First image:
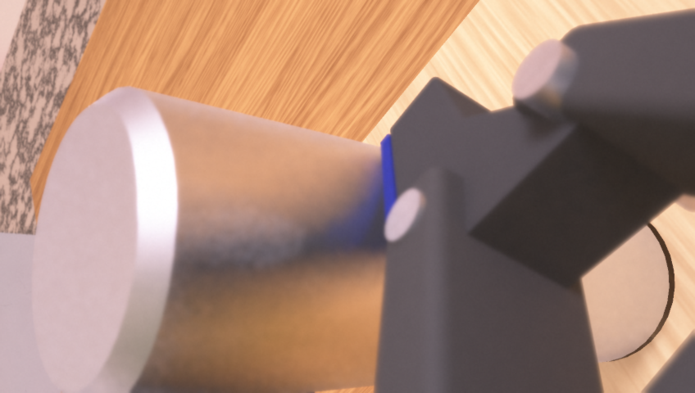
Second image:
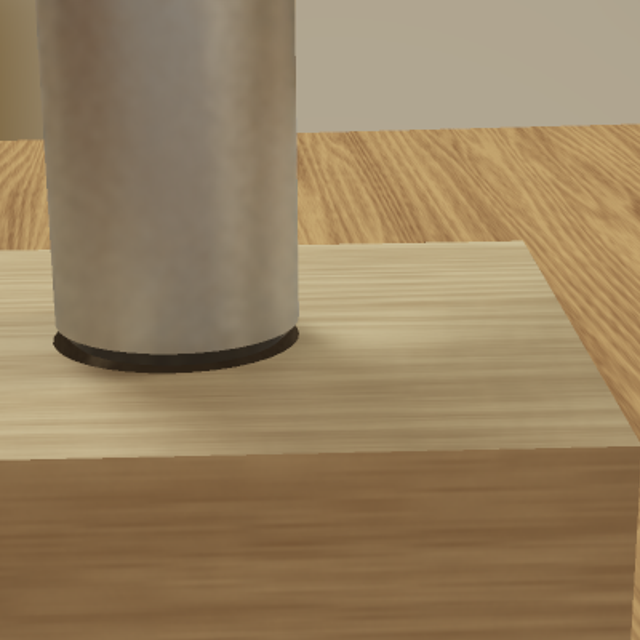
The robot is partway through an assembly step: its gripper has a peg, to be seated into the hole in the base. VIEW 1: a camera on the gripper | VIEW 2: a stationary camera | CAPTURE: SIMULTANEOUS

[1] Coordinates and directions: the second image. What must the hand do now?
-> It's lined up and straight, so slide it straight in.
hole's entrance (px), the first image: (590, 278)
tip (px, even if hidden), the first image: (590, 279)
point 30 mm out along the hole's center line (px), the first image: (494, 272)
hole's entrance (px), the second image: (176, 335)
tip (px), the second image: (178, 333)
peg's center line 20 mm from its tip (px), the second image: (172, 172)
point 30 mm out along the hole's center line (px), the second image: (166, 89)
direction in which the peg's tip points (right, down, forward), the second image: [0.01, 0.93, 0.36]
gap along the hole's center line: 0.2 mm
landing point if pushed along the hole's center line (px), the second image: (178, 335)
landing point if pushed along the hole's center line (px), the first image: (591, 279)
